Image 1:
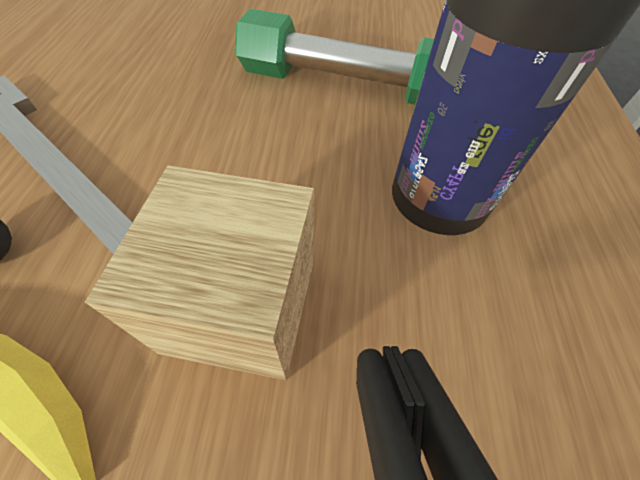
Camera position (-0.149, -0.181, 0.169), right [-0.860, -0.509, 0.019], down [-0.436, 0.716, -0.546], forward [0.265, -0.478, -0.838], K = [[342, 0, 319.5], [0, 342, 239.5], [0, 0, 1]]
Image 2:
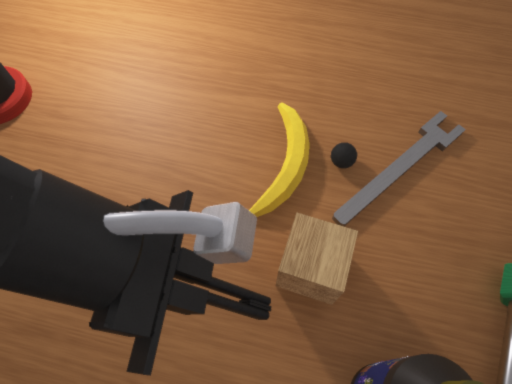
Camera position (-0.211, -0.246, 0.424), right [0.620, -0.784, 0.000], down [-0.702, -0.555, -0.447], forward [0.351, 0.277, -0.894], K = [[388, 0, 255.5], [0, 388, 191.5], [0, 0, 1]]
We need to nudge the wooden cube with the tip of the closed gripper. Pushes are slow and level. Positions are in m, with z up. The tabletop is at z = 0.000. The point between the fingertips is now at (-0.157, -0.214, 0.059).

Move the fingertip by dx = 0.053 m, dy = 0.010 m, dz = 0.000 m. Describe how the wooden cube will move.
It slides, and turns clockwise by about 25° (seen from above).
